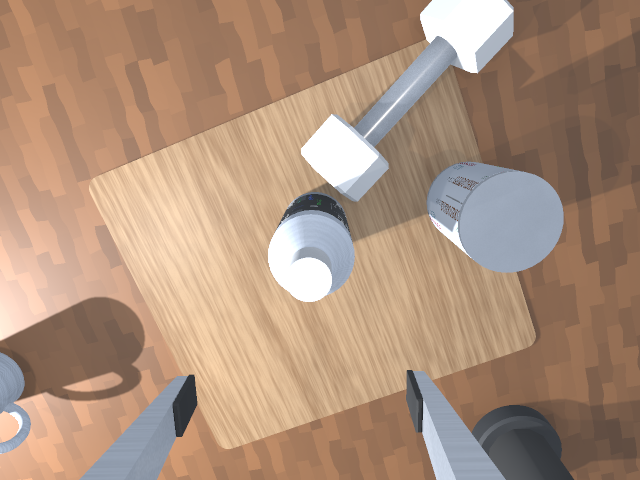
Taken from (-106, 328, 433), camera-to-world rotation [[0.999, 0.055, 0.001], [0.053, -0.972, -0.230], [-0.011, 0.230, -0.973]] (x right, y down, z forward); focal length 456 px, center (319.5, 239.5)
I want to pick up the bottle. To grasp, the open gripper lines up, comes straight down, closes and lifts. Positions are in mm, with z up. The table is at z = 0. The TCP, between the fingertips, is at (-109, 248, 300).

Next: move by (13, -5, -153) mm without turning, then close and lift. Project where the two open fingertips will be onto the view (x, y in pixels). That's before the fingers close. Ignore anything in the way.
(279, 269) and (384, 266)

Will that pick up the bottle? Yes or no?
Yes
